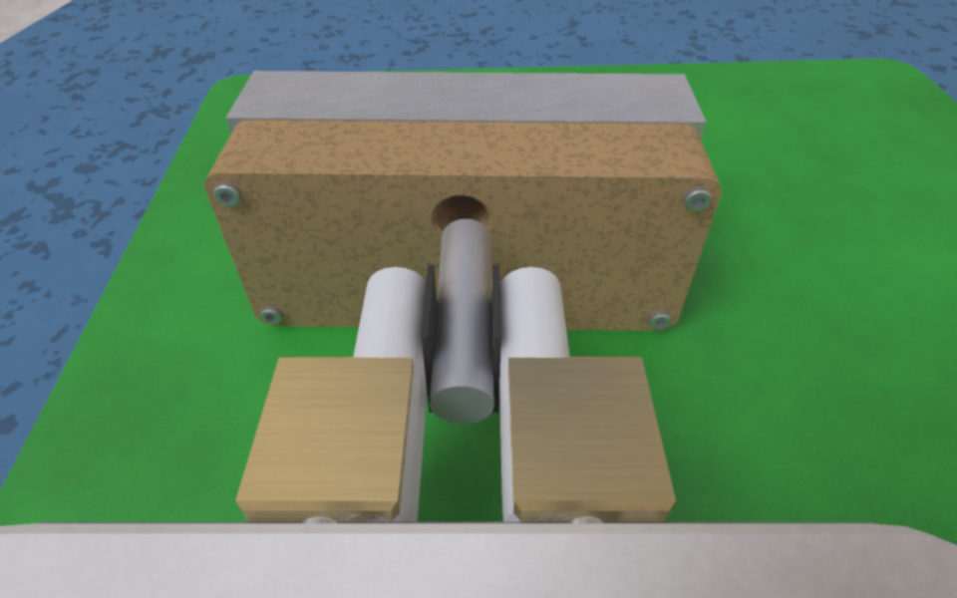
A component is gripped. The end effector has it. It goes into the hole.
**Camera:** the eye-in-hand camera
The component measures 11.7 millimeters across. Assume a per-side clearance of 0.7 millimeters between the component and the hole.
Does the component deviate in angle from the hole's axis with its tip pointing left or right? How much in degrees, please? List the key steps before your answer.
Tip at (466, 238)
30 mm back along its center line: (463, 332)
If it were straight, that would be at (461, 334)
The difference has a component of 2.3 px right
At about 4.91 px/mm, that's 2.3 / 4.91 = 0.5 mm
Its tail end leans asin(0.5 / 30) = 1° that way, so its tip points left
Answer: Left, 1°
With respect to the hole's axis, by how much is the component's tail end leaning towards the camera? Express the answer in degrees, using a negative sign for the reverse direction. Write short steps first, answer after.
Tip at (466, 238)
30 mm back along its center line: (463, 332)
If it were straight, that would be at (461, 334)
The difference has a component of 2.2 px towards the camera
At about 3.21 px/mm, that's 2.2 / 3.21 = 0.7 mm
Its tail end leans asin(0.7 / 30) = 1° that way, so its tip points away from the camera
Answer: 1
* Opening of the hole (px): (461, 219)
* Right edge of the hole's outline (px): (488, 221)
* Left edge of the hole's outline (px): (435, 218)
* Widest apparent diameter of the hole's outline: 53 px
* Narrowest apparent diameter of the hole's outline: 42 px
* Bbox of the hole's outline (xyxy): [435, 198, 488, 239]
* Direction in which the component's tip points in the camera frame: [0.00, -0.70, 0.71]
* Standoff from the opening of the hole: 7.2 mm
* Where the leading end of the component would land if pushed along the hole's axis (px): (467, 219)
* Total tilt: 2°
